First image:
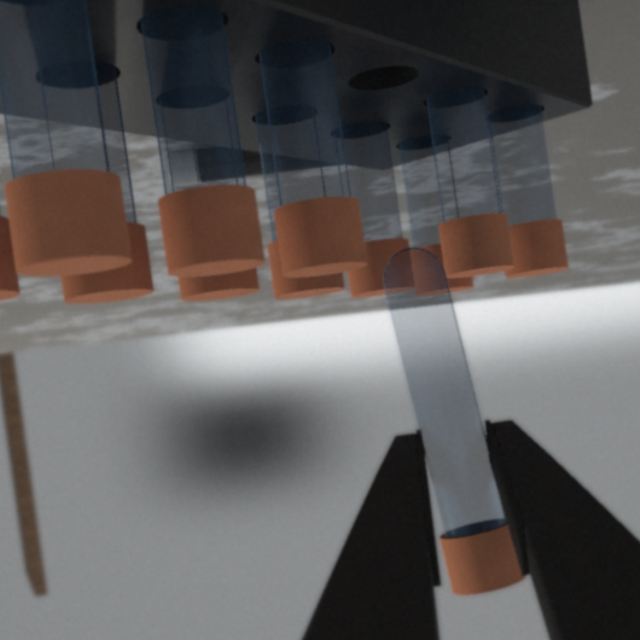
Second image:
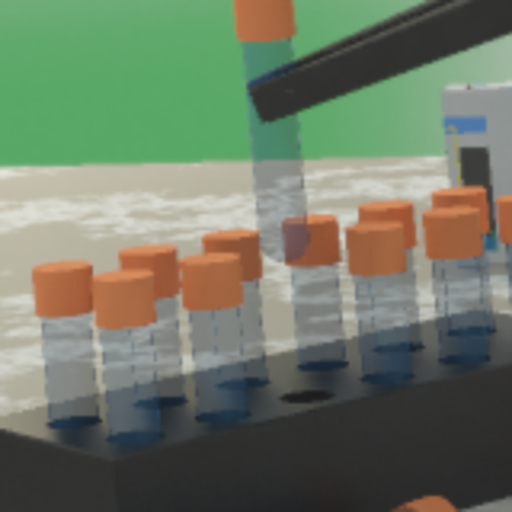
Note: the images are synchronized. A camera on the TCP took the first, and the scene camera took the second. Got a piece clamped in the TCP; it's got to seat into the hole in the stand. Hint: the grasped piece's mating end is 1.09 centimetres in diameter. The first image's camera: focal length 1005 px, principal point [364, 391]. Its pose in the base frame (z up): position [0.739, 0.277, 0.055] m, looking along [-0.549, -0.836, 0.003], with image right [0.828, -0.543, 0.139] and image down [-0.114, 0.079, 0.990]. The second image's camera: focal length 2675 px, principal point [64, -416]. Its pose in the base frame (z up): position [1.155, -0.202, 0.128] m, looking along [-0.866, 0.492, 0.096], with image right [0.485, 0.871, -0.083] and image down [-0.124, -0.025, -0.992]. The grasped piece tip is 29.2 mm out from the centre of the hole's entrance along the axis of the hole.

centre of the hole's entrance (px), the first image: [383, 78]
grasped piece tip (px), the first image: [406, 249]
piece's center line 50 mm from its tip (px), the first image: [476, 529]
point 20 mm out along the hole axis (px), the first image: [400, 194]
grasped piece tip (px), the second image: [285, 261]
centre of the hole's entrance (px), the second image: [307, 396]
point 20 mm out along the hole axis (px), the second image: [298, 303]
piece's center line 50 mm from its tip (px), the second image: [266, 35]
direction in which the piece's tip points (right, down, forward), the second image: [0.09, 1.00, 0.01]
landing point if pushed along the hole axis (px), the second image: [298, 397]
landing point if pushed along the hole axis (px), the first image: [383, 81]

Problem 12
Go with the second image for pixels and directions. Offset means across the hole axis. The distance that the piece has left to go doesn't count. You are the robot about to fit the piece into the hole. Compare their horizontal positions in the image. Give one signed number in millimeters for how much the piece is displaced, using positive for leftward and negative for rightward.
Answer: +2.0 mm

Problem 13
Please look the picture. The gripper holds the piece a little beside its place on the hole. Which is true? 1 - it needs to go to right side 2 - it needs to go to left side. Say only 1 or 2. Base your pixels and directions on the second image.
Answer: 1

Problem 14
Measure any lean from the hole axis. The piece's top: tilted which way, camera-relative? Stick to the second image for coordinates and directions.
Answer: Toward the camera.

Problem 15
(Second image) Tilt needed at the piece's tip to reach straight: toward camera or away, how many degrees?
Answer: Toward, 6°

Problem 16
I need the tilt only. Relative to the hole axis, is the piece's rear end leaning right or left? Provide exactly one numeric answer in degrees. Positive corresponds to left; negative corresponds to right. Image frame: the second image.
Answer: 0

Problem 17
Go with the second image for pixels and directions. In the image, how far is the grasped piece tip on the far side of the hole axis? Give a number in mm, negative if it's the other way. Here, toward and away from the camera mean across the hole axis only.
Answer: 0.0

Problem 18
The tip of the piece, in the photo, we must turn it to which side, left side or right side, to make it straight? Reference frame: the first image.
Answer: right

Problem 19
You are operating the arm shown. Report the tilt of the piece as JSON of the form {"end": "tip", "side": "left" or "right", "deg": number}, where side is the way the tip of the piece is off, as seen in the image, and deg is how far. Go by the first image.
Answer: {"end": "tip", "side": "left", "deg": 6}
